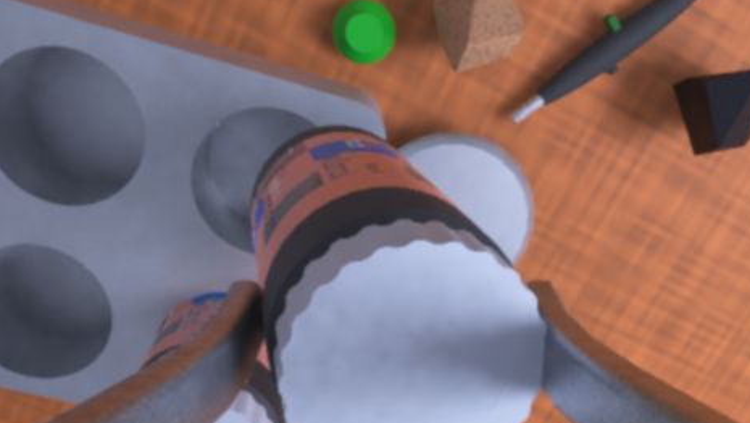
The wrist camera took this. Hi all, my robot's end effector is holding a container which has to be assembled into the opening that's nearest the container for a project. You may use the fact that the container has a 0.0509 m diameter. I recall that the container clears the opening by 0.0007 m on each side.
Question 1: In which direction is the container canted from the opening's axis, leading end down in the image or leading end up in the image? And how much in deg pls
up, 1°

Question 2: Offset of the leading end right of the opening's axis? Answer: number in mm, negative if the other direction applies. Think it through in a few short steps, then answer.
Leading end at [335, 207], opening at [268, 184]
Gap along the axis ≈ 32.3 mm
Pushed straight in, it lands at [337, 182]
Its miss has a component of 68.8 px right
Scale that way ≈ 2.93 px/mm
Offset = 68.8 / 2.93 = 23.5 mm
=> +23.5

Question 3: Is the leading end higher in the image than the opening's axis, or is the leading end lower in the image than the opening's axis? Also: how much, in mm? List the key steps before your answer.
Leading end at [335, 207], opening at [268, 184]
Gap along the axis ≈ 32.3 mm
Pushed straight in, it lands at [337, 182]
Its miss has a component of 0.1 px up in the image
Scale that way ≈ 2.85 px/mm
Offset = 0.1 / 2.85 = 0.0 mm
=> 0.0 mm

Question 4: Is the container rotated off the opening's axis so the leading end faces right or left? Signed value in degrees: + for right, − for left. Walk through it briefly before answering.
Leading end at [335, 207]
50 mm back along its center line: [363, 263]
If it were straight, that would be at [331, 263]
The difference has a component of 32.5 px right
At about 4.15 px/mm, that's 32.5 / 4.15 = 7.8 mm
Its rear end leans asin(7.8 / 50) = 9° that way, so its leading end points left
=> -9
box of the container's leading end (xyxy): [257, 131, 409, 279]
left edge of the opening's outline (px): [191, 185]
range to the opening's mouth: 25.9 cm
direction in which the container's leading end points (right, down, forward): [-0.23, -0.35, 0.91]
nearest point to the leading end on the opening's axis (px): [257, 209]
